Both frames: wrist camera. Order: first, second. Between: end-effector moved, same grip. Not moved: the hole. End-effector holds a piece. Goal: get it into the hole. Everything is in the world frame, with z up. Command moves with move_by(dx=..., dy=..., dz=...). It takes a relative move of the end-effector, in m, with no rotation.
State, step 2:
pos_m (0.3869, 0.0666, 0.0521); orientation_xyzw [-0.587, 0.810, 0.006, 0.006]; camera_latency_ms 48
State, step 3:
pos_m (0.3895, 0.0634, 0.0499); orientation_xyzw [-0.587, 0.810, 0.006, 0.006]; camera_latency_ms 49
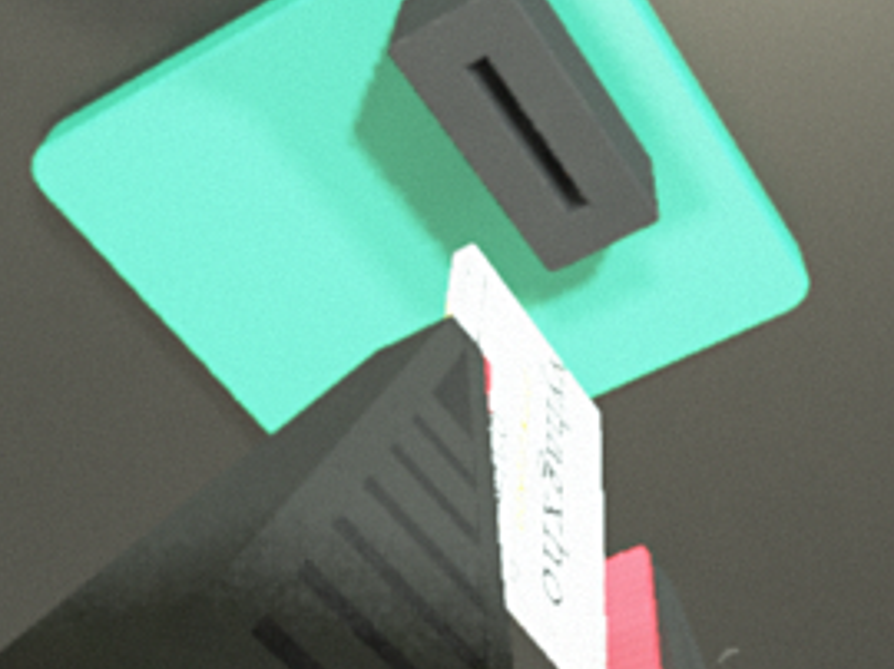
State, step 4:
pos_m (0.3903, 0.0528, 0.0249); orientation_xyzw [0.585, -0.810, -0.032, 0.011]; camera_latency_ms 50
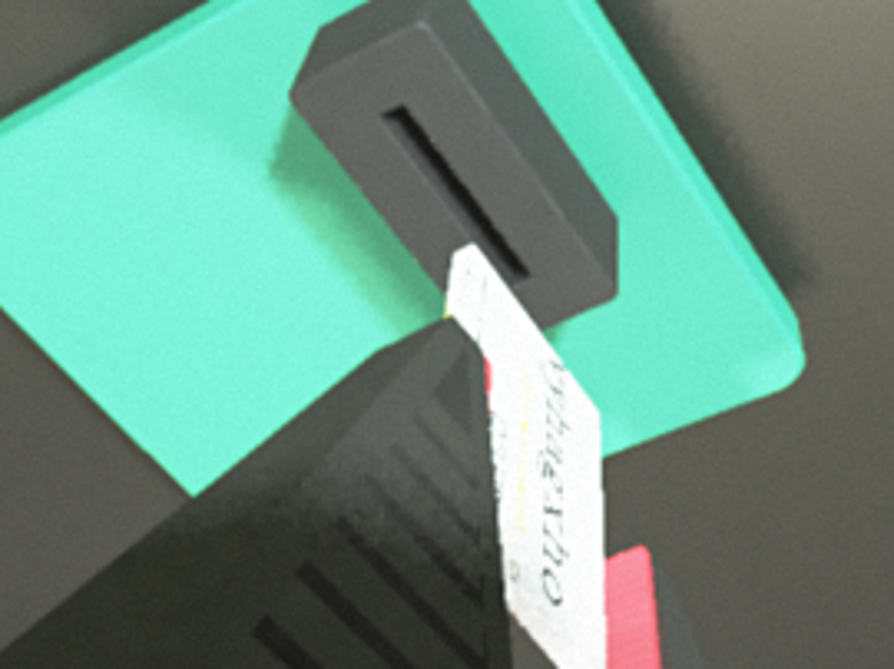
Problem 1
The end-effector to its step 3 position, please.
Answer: move_by(dx=-0.0008, dy=0.0106, dz=0.0250)
